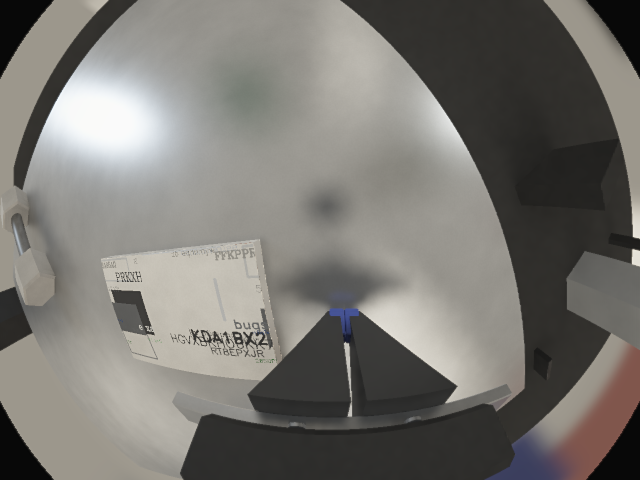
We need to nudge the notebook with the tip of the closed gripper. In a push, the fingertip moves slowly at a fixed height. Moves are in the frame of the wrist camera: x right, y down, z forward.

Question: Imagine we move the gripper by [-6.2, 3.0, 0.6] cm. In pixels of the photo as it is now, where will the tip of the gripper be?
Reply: [240, 351]

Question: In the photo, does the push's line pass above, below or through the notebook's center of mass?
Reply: Below it

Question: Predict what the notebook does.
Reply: It slides, and turns clockwise by about 15° (seen from above).

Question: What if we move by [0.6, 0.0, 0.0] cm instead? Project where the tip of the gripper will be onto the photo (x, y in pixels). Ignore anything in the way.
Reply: [354, 313]
